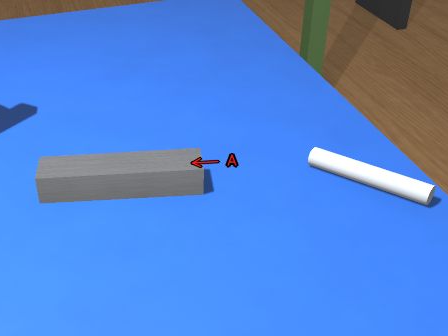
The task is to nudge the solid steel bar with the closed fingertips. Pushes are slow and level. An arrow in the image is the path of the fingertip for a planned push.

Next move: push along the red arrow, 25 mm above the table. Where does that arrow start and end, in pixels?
From (218, 161) to (192, 163)

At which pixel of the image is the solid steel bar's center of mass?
(120, 175)

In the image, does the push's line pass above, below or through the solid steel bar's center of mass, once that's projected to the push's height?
Through it

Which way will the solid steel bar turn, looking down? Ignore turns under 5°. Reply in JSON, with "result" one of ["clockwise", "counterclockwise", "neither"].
{"result": "neither"}
